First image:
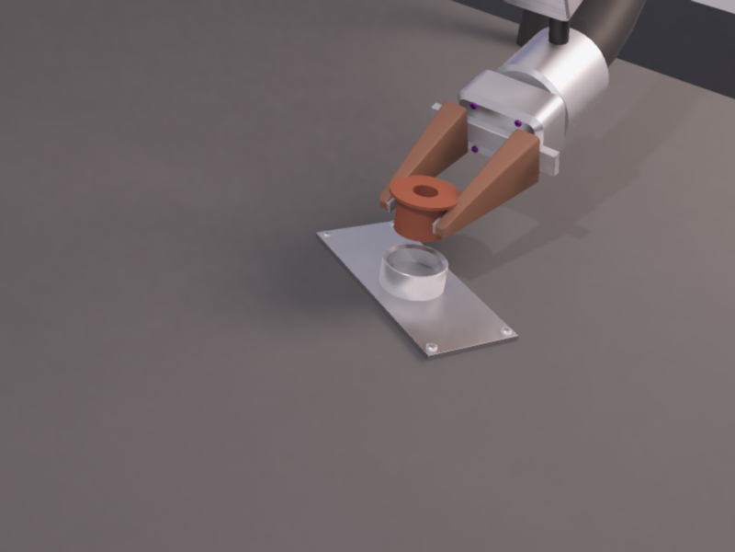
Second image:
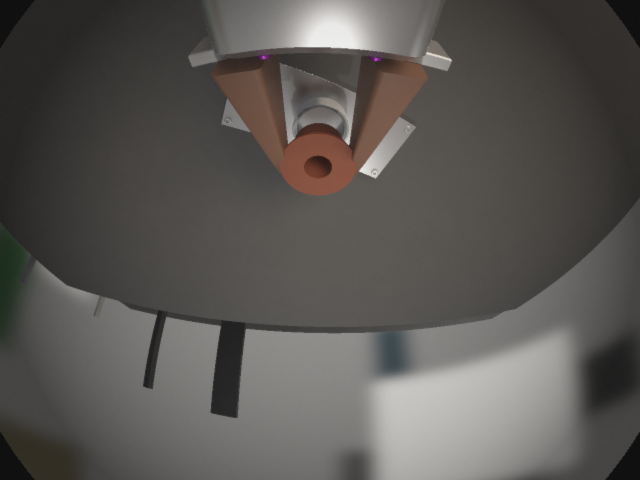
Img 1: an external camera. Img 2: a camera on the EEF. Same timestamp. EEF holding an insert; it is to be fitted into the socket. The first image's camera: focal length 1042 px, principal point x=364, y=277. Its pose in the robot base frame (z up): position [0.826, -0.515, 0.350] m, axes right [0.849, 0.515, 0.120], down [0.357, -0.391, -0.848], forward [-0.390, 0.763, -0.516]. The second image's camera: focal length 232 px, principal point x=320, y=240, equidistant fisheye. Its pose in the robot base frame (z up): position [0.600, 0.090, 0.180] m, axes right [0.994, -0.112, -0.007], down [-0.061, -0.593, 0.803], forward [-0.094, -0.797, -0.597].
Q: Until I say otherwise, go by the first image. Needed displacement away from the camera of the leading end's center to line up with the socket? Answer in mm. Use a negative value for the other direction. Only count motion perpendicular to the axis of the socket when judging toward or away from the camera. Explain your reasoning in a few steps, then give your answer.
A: The first image: leading end at x=419, y=229, socket at x=415, y=259
The second image: leading end at x=318, y=144, socket at x=320, y=130
Let g be the gap along the axis, d the offset away from the first image's camera, and s the offset to the right in the first image
s ≈ -1.0 mm
In the first image it looks 19.1 mm out along the axis: 0.87 g + 0.49 d = 19.1
In the second image it looks 9.5 mm out along the axis: 0.44 g - 0.77 d - 0.46 s = 9.5
Solving: g = 21.6 mm, d = 0.6 mm
Answer: -0.6
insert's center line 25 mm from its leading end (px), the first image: x=425, y=193
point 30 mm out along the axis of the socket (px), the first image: x=422, y=218
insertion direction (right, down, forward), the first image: [-0.12, 0.85, 0.52]
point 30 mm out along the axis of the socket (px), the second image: x=320, y=151
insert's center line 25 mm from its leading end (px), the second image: x=318, y=165
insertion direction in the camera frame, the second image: [0.01, -0.80, 0.60]
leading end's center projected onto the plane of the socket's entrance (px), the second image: x=319, y=130
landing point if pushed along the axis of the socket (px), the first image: x=414, y=258
